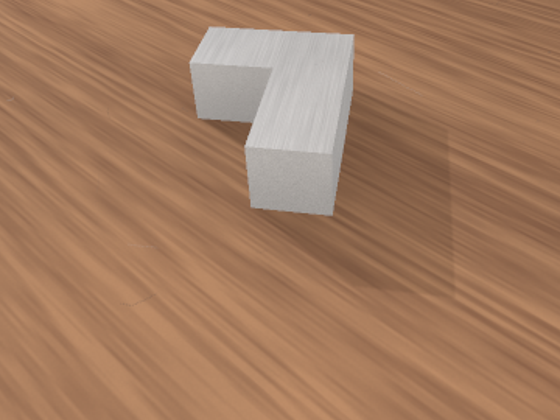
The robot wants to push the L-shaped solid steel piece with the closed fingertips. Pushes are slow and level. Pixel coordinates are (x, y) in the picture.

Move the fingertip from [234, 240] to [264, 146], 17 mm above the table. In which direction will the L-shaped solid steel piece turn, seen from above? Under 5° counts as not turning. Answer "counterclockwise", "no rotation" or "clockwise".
no rotation
